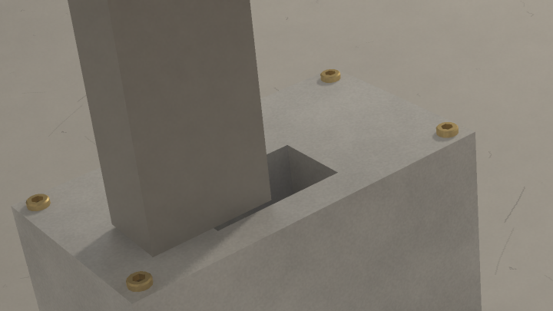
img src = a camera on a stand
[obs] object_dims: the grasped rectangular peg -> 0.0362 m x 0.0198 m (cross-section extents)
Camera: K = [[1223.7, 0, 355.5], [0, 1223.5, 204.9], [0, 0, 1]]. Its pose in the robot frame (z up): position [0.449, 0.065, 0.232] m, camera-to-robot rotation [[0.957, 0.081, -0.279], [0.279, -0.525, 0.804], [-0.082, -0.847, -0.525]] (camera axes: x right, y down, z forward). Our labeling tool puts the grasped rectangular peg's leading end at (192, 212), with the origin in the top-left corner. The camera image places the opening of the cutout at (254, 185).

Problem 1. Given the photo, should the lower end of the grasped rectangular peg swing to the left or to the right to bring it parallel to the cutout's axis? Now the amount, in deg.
1° right
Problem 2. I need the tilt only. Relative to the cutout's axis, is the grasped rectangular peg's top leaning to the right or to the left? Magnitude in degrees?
1° right
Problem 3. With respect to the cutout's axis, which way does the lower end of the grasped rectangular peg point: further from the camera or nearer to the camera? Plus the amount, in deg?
2° further
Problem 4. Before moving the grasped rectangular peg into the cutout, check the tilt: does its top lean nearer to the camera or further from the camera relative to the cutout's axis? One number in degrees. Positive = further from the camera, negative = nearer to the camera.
-2
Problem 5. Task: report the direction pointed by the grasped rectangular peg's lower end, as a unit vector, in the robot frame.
[-0.04, 0.03, -1.00]
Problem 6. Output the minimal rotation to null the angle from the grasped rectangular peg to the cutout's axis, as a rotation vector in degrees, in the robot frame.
[-2, -2, 0]
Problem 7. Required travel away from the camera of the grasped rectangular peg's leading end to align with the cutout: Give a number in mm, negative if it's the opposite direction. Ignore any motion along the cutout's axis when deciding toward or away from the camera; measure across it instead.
+9.4
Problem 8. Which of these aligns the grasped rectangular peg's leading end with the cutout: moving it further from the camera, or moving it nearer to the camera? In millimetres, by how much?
9.4 mm further
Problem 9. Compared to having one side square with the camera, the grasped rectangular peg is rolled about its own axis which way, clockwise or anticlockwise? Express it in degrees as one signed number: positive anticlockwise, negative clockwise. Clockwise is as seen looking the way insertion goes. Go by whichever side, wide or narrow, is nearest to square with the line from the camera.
+29
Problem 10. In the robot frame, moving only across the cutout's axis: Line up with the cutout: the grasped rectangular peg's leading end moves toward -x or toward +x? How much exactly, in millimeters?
11.2 mm +x
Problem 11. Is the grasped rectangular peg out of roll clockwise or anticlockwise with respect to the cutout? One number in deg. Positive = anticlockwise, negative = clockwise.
0
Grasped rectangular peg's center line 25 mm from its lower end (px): (179, 128)
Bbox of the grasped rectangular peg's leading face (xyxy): [111, 171, 271, 257]
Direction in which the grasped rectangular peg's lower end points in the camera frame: [0.05, 0.83, 0.56]
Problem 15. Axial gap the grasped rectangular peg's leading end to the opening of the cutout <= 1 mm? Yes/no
Yes
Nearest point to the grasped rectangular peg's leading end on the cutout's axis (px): (254, 183)
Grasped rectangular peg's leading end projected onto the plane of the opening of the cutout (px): (192, 214)
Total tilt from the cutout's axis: 3°
